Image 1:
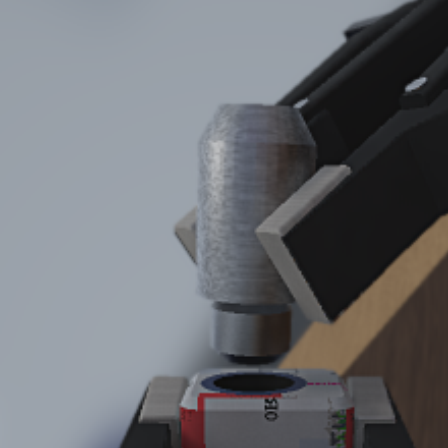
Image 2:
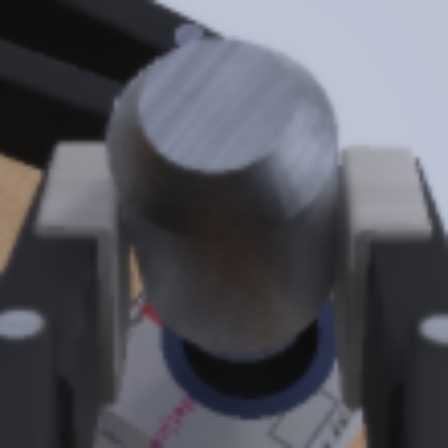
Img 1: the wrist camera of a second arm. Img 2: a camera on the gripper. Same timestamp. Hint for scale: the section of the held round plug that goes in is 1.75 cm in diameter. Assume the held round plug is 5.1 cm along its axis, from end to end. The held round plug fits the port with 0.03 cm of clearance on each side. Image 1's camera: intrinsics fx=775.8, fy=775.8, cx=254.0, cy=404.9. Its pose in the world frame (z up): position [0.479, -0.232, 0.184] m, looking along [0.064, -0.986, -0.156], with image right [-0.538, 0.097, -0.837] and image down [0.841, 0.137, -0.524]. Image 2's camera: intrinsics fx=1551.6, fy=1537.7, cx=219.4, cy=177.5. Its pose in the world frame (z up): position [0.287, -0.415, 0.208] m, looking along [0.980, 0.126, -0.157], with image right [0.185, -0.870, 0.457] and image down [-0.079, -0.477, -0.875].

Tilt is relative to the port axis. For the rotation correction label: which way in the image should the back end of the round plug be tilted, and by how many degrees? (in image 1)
Left, 2.2°

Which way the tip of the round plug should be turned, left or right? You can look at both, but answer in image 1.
It should be turned to the right.

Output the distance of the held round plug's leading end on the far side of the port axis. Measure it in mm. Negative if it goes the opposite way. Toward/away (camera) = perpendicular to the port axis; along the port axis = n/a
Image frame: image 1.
-1.5

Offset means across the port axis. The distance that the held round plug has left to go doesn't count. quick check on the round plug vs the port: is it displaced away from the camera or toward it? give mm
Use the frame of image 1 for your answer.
toward the camera, 1.5 mm

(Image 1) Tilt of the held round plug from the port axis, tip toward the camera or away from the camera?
away

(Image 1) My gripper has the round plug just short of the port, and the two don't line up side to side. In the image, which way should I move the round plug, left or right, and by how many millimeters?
Right, 0.9 mm

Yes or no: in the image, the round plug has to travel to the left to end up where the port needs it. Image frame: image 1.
No
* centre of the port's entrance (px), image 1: (253, 382)
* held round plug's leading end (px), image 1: (249, 358)
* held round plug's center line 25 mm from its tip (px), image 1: (253, 242)
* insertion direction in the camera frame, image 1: [0.00, 0.97, 0.25]
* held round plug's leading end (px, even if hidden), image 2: (245, 305)
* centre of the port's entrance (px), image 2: (250, 334)
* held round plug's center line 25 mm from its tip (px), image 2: (233, 220)
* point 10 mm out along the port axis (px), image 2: (251, 304)
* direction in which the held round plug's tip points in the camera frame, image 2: [0.07, 0.47, 0.88]
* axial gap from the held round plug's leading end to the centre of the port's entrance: 5.9 mm
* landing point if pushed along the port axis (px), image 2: (244, 322)
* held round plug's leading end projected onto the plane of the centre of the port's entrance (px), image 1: (249, 384)
